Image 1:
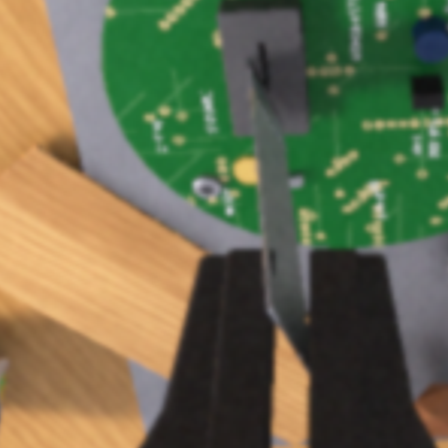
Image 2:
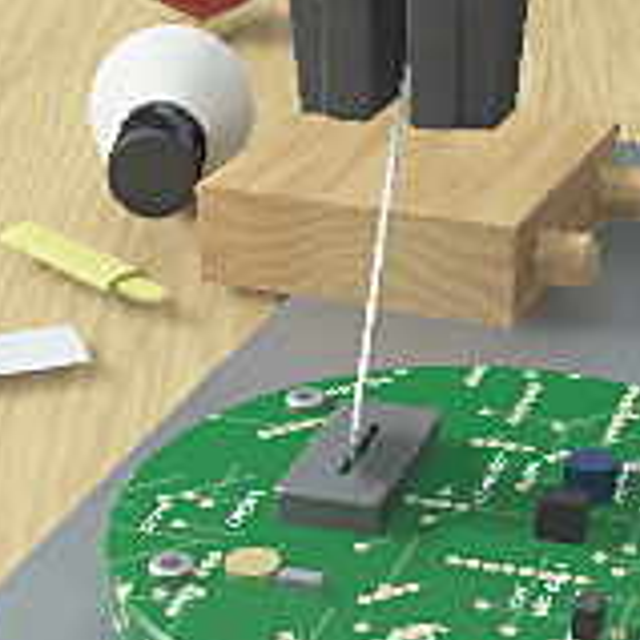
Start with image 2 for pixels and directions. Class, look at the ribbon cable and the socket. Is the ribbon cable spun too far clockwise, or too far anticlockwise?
anticlockwise
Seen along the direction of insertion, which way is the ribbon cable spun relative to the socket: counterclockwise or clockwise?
It's spun counterclockwise.
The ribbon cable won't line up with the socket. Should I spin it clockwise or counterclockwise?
Spin it 18° clockwise.
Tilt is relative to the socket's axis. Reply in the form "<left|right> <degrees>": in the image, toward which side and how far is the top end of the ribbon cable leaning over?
right 8
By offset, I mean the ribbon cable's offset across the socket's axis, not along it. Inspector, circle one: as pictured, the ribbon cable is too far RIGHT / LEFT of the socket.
Left
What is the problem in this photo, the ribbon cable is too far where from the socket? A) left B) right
A
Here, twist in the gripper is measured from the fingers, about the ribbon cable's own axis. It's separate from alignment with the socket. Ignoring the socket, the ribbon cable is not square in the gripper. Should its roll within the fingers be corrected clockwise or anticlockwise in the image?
Clockwise
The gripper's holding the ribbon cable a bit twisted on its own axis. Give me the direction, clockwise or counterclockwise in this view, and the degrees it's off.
Counterclockwise, 22°
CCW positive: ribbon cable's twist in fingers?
+22°
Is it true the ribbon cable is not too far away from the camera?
Yes
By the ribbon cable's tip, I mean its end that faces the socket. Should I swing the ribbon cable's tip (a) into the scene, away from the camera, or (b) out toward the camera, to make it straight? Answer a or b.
a
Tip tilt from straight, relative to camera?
3° toward the camera.
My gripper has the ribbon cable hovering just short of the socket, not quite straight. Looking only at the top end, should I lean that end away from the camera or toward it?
Toward the camera.
